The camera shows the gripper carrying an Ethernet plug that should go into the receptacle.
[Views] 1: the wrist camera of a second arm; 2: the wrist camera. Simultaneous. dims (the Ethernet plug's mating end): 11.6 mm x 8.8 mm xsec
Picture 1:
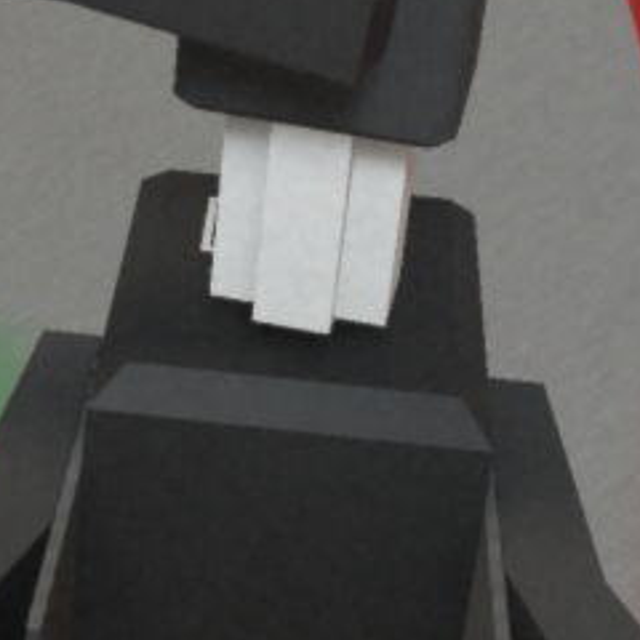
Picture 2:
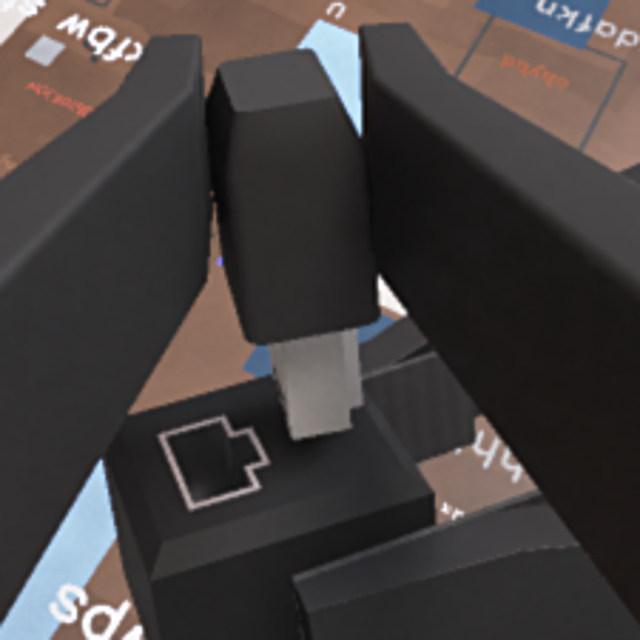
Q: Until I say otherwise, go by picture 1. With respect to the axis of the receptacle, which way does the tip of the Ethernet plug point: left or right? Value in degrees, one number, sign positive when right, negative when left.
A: 0
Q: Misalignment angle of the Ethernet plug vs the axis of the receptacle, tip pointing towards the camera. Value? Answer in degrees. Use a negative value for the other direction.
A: 0
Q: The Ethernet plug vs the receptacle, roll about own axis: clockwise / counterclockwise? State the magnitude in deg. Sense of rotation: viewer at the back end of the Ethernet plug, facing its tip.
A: clockwise, 8°
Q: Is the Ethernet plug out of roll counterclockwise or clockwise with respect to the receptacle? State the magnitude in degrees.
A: clockwise, 8°
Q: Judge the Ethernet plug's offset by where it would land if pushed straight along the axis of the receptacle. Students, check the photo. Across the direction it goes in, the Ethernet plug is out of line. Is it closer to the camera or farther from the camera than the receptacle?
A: Closer
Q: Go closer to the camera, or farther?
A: Farther.
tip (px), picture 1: x=305, y=288
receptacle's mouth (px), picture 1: x=294, y=233
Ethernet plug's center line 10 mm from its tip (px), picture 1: x=321, y=154
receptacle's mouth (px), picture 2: x=207, y=460
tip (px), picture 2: x=310, y=402
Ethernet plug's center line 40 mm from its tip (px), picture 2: x=276, y=87
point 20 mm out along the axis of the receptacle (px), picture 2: x=185, y=313
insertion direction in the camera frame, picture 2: [0.13, 0.90, 0.42]
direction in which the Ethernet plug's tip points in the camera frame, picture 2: [0.13, 0.90, 0.42]
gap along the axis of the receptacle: 3 mm
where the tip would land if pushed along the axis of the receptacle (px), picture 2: x=312, y=423
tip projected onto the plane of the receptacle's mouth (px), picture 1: x=301, y=327
